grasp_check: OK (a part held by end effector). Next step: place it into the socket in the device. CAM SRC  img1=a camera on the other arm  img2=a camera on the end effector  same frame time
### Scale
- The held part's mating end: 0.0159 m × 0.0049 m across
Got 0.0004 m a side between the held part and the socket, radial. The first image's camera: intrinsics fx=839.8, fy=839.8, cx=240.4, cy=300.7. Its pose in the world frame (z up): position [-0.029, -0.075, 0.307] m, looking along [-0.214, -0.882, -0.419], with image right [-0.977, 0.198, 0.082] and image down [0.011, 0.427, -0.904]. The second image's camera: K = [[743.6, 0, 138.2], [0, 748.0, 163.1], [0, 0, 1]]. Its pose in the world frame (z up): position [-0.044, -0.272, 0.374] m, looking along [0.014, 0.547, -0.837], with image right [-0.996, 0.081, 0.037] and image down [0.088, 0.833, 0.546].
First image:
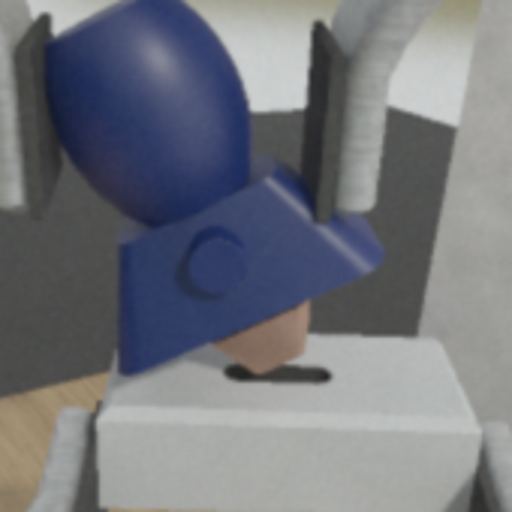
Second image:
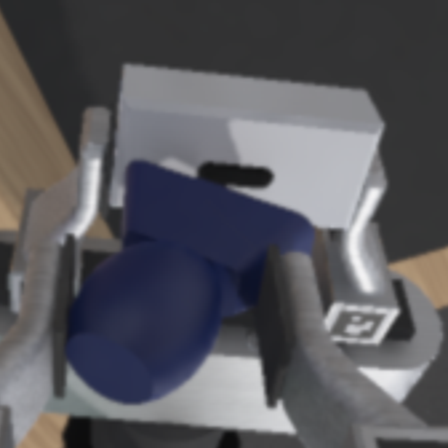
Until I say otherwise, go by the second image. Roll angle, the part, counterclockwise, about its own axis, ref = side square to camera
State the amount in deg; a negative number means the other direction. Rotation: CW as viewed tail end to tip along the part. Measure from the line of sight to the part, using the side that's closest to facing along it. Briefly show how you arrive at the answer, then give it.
Across its tip, its midline runs from (216, 188) to (253, 201)
Square to the camera, that would run from (218, 183) to (250, 206)
So it's rolled about 22° counterclockwise
So: 22
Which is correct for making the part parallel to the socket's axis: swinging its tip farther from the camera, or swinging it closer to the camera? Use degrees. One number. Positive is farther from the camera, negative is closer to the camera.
-7
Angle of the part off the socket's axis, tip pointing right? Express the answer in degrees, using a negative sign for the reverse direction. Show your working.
Tip at (234, 195)
50 mm back along its center line: (120, 353)
If it were straight, that would be at (268, 384)
The difference has a component of 140.7 px left
At about 6.37 px/mm, that's 140.7 / 6.37 = 22.1 mm
Its tail end leans asin(22.1 / 50) = 26° that way, so its tip points right
So: 26
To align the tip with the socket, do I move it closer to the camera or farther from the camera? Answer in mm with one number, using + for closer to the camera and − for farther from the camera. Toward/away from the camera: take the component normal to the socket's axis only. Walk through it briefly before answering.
The second image: tip at (234, 195), socket at (235, 175)
The first image: tip at (279, 360), socket at (278, 373)
Let g be the gap along the axis, d the offset away from the second image's camera, and s the offset to the right in the second image
s ≈ -0.9 mm
In the second image it looks 4.0 mm out along the axis: 0.57 g + 0.82 d = 4.0
In the first image it looks 1.9 mm out along the axis: 0.87 g - 0.45 d + 0.2 s = 1.9
Solving: g = 3.6 mm, d = 2.4 mm
So: 2.4
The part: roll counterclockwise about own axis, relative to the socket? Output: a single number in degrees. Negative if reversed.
3
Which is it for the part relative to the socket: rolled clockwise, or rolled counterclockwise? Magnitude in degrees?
Counterclockwise, 3°
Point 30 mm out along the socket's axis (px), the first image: (290, 183)
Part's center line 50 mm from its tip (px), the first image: (117, 44)
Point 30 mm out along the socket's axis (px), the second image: (252, 269)
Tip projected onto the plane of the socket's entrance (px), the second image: (232, 185)
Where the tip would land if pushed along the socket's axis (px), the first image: (278, 382)
